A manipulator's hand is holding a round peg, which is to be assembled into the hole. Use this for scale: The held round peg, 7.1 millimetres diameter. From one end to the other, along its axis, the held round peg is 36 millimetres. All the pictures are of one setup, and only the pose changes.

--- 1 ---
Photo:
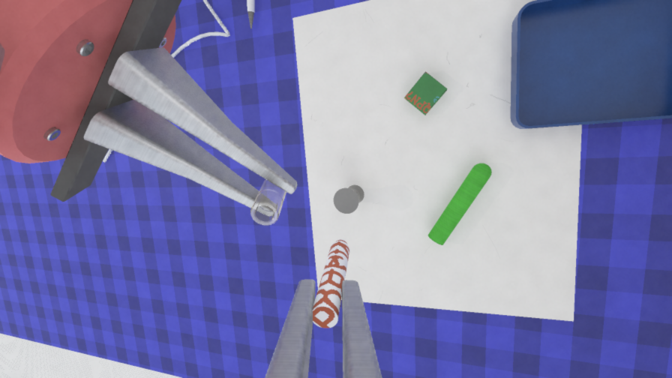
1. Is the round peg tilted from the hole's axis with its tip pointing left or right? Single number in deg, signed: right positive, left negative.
9
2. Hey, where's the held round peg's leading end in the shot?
(341, 243)
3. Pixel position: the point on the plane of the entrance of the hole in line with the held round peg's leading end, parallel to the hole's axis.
(341, 225)

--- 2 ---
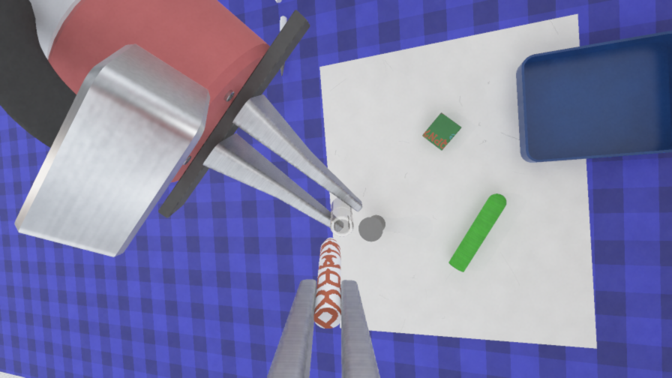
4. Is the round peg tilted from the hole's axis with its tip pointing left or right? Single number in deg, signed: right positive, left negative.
0
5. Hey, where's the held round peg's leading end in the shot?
(330, 242)
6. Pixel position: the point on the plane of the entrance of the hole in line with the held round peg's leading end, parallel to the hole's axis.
(332, 207)

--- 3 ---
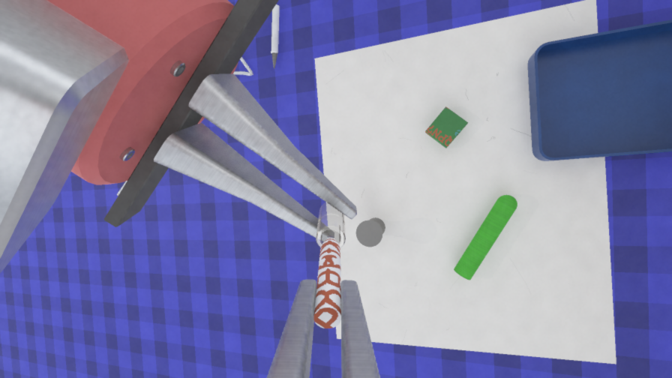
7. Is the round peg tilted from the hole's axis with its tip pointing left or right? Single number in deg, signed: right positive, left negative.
0
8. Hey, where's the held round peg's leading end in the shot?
(330, 242)
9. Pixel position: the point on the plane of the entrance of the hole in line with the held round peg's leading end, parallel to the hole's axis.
(330, 238)

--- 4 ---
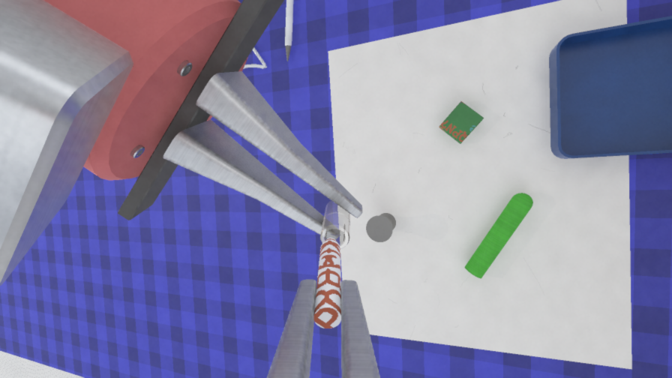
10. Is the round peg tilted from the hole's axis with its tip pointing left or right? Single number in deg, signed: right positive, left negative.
-3
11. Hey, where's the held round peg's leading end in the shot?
(330, 242)
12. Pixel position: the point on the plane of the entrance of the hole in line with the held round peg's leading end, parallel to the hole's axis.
(331, 237)

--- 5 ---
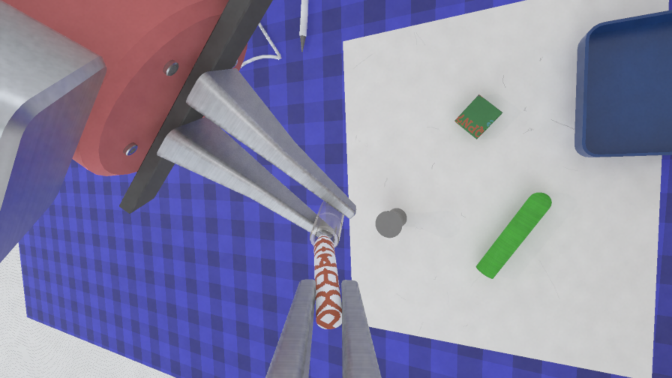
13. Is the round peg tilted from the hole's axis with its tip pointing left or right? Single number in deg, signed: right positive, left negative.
-12
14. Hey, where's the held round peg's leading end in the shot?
(323, 239)
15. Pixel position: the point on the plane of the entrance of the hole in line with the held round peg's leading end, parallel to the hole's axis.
(324, 236)
